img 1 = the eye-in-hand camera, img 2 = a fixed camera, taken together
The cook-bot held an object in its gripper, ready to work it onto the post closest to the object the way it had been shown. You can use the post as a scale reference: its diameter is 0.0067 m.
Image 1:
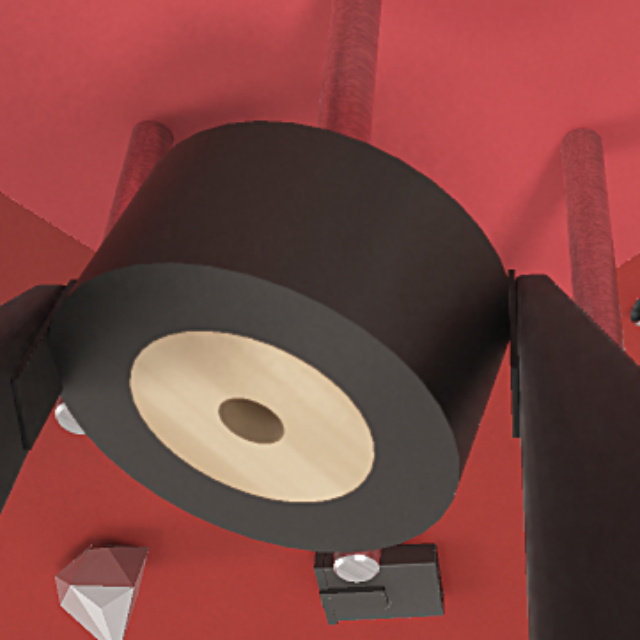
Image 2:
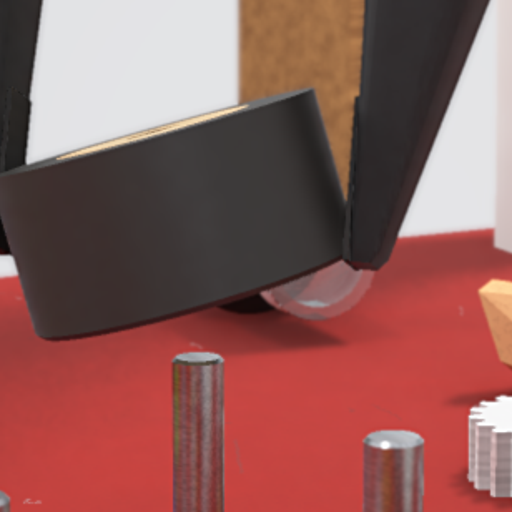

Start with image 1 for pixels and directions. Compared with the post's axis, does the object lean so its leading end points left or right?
right
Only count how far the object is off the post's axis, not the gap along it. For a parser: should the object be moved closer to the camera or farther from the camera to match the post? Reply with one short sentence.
It should be moved farther from the camera.
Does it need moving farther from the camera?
Yes.
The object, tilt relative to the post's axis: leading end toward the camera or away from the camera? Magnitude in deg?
toward, 3 deg
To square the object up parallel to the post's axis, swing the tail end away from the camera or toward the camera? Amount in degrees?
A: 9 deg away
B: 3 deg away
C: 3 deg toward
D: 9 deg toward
C
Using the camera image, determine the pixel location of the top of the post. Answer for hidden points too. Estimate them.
[334, 229]
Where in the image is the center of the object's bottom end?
[326, 272]
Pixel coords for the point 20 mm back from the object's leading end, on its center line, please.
[256, 410]
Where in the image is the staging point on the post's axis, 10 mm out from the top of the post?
[328, 292]
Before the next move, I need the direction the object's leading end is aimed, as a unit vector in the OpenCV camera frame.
[0.24, -0.67, 0.70]
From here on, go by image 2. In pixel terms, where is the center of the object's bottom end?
[198, 292]
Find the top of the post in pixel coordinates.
[197, 356]
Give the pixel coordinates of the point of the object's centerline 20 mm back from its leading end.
[155, 142]
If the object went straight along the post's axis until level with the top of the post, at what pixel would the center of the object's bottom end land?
[199, 354]
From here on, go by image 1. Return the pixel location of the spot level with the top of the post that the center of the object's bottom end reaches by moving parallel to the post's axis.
[331, 221]
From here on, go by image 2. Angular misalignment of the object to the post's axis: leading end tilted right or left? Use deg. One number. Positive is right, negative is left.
16
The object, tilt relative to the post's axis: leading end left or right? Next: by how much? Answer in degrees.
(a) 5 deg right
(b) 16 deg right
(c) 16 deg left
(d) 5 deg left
b
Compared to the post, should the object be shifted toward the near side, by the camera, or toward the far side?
Toward the near side, 1 mm.
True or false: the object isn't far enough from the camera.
False
